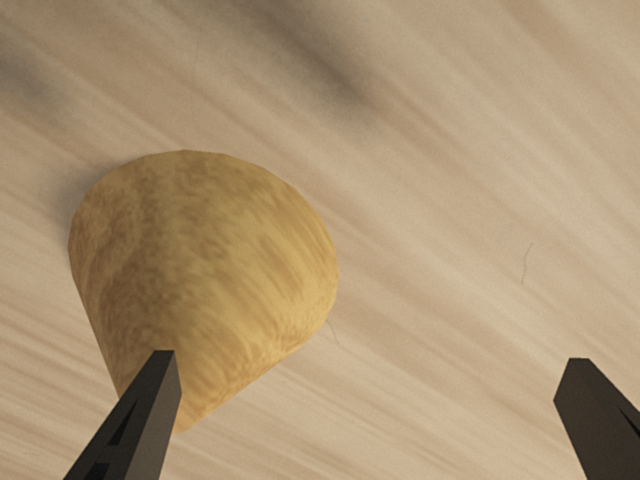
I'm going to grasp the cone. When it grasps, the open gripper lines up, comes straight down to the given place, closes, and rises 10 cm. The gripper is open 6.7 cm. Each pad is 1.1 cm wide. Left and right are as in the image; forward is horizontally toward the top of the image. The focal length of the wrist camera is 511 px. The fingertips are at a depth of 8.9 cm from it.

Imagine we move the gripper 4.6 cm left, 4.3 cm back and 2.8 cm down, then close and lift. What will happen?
A finger catches its edge, and pushes it aside.

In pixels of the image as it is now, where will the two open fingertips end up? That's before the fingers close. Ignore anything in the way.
[55, 410] and [308, 415]

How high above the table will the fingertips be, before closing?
3.1 cm

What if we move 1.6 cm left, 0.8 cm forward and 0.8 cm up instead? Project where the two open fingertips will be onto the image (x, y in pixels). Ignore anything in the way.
[52, 374] and [488, 382]

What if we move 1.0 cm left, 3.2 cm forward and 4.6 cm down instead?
[161, 109] and [466, 116]

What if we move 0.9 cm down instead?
[190, 336] and [541, 343]

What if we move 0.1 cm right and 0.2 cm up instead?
[181, 380] and [570, 387]

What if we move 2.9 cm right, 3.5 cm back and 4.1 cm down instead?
[335, 352] and [573, 356]
